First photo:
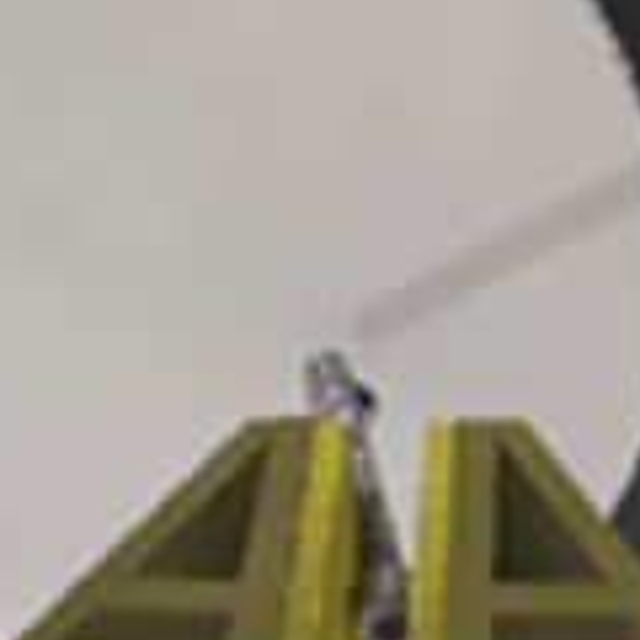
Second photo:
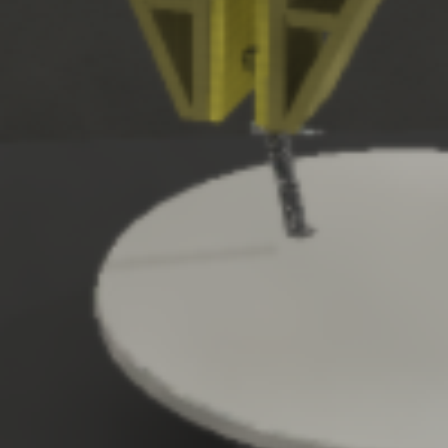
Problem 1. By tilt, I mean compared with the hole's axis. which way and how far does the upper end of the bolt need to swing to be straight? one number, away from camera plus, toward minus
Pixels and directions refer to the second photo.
-4.5°
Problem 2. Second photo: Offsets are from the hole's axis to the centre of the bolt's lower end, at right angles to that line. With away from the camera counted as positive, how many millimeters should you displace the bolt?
5 mm
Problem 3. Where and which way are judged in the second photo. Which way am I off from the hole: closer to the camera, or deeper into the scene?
Closer to the camera.
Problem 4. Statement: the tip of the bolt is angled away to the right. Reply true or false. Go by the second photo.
true
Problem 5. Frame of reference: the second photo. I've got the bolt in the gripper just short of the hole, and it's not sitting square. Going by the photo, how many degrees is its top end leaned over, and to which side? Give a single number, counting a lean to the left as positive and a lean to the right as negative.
13.1°
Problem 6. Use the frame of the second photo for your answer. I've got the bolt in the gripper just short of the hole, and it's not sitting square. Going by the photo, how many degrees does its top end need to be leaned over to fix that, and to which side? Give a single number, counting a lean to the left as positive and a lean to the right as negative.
-13.1°
